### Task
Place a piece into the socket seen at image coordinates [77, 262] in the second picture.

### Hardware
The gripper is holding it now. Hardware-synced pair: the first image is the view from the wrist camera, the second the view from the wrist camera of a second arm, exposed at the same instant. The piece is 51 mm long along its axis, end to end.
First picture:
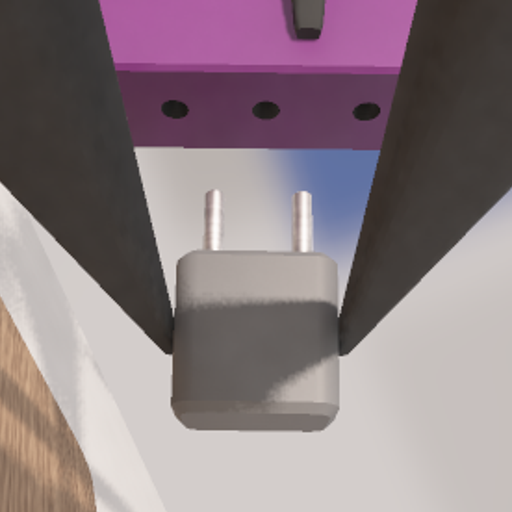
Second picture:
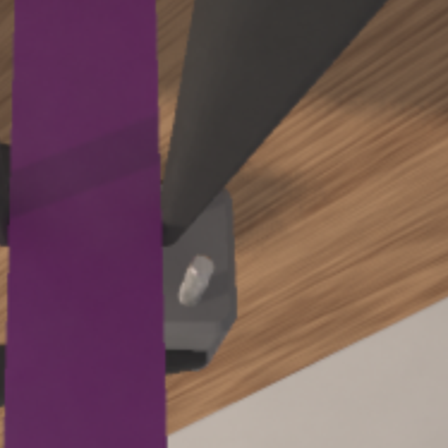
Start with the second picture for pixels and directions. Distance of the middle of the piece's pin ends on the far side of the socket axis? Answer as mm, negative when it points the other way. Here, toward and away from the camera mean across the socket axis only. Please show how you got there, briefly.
The second picture: tip at [200, 216], socket at [77, 262]
The first picture: tip at [258, 194], socket at [316, 111]
Let g be the gap along the axis, d the offset away from the second picture's camera, and s the offset to the right in the second picture
s ≈ 19.6 mm
In the second picture it looks -9.3 mm out along the axis: 0.37 g - 0.92 d + 0.16 s = -9.3
In the first picture it looks 15.9 mm out along the axis: 0.8 g + 0.07 d + 0.6 s = 15.9
Solving: g = 3.9 mm, d = 15.1 mm
=> +15.1
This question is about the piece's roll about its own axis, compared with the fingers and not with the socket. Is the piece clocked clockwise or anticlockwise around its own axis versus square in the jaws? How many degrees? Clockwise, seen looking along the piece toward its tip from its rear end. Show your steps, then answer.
Across its tip, its midline runs from [189, 215] to [212, 216]
Square in the fingers, that would run from [189, 215] to [212, 216]
So it's rolled about 0°
=> 0 degrees
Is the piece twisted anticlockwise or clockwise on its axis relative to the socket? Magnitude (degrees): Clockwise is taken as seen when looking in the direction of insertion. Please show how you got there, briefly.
Across its tip, its midline runs from [189, 215] to [212, 216]
Matched to the socket, that would run from [189, 215] to [212, 216]
So it's rolled about 0°
=> 0 degrees
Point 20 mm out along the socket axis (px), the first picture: [317, 207]
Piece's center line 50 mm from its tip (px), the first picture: [255, 416]
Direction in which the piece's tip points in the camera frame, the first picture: [0.01, -0.98, 0.21]
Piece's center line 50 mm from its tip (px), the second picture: [169, 303]
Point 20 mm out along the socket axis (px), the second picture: [76, 300]
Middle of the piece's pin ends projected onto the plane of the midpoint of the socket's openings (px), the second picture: [203, 206]
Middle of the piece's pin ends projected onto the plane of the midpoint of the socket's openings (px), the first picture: [258, 178]
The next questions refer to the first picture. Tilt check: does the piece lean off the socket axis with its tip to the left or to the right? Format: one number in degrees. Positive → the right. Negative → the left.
+1
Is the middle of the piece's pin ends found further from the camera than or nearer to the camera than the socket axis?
Further
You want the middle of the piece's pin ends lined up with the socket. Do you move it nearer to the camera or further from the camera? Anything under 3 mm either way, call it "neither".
Nearer
